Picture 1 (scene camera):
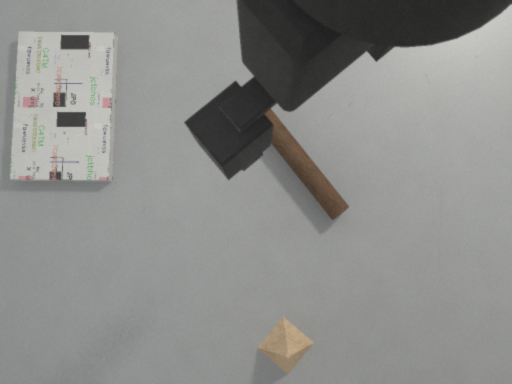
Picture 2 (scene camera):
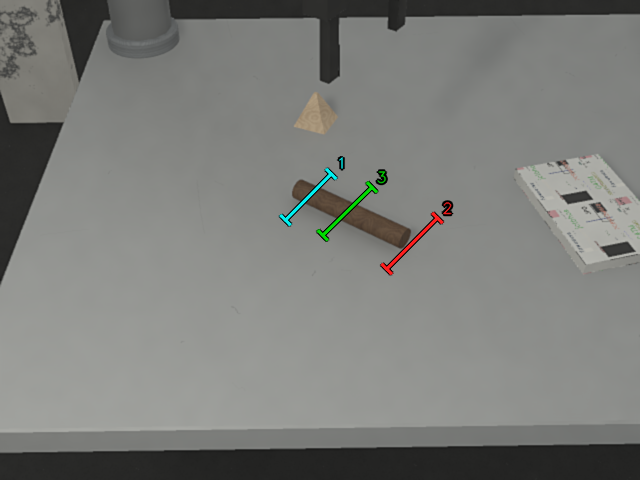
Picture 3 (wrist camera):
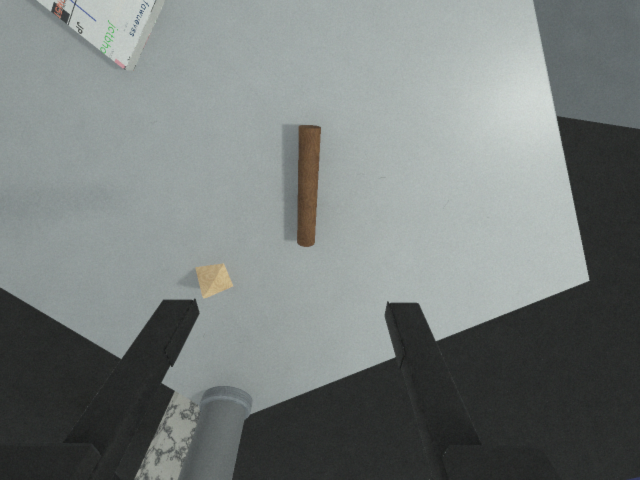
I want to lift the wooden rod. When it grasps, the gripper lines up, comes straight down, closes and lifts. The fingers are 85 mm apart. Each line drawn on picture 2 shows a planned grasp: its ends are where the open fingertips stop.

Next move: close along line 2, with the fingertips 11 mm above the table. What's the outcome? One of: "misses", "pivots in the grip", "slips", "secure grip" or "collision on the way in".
misses
